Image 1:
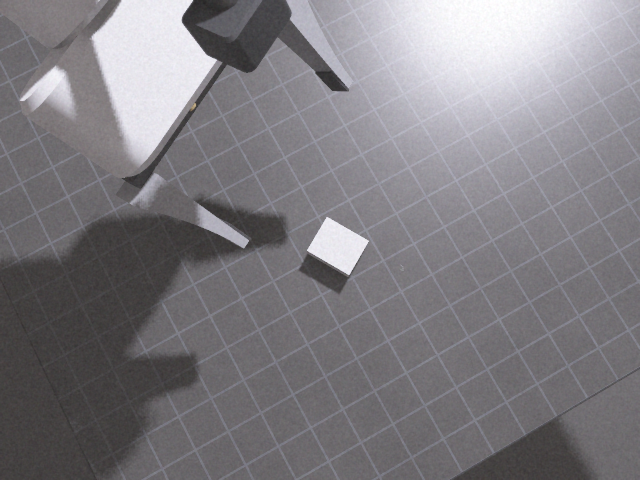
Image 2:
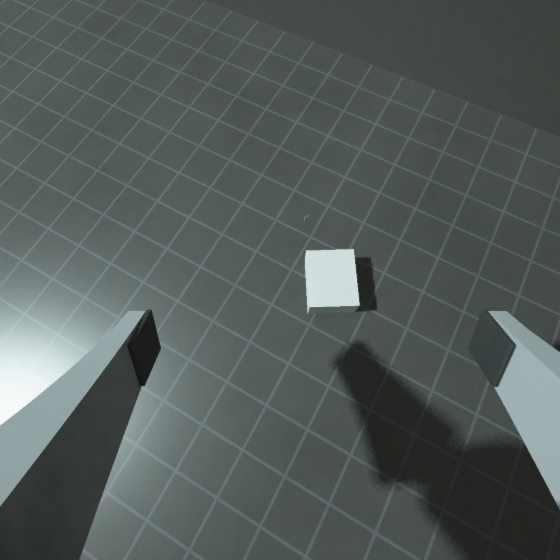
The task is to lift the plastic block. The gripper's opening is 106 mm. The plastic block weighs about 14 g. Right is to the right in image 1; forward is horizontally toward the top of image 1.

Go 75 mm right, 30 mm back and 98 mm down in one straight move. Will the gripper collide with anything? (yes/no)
yes
